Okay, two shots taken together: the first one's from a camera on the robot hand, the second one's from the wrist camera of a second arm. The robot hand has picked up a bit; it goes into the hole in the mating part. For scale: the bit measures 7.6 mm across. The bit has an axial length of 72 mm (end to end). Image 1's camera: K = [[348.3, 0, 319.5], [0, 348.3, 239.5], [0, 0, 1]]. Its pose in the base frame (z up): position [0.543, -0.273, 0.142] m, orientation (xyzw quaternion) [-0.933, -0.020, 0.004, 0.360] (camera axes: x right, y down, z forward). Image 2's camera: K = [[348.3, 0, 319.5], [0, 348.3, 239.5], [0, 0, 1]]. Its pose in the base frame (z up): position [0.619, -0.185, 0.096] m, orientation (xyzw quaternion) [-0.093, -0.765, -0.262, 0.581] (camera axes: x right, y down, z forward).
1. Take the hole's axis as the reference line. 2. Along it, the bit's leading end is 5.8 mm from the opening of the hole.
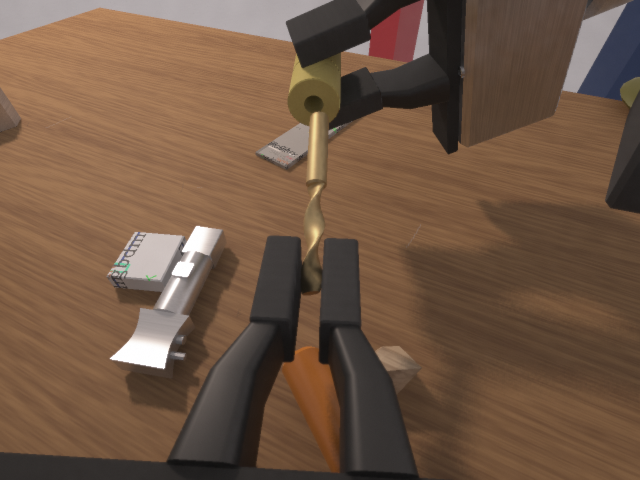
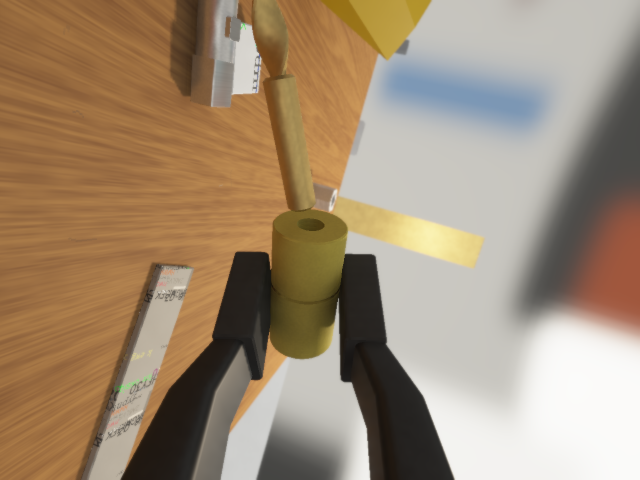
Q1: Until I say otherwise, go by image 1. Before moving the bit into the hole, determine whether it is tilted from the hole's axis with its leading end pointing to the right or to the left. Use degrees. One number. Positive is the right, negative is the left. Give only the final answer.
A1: -2
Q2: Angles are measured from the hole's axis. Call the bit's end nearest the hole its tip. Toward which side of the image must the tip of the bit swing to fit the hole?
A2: Right
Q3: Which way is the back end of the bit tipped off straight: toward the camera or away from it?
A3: The back end is tipped away from the camera.
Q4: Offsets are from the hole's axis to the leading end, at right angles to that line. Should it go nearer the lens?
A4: Yes
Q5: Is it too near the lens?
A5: No
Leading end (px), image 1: x=319, y=117
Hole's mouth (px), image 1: x=313, y=104
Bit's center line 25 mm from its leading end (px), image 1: x=317, y=169
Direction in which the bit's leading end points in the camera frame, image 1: [0.04, -0.92, 0.40]
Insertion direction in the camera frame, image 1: [0.05, -0.79, 0.61]
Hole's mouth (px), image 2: x=310, y=224
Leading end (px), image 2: x=302, y=207
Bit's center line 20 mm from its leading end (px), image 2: x=288, y=131
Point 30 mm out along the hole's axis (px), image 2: x=320, y=112
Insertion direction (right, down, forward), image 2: [-0.09, 0.87, 0.49]
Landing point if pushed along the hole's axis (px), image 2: x=300, y=226
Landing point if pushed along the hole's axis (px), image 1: x=320, y=109
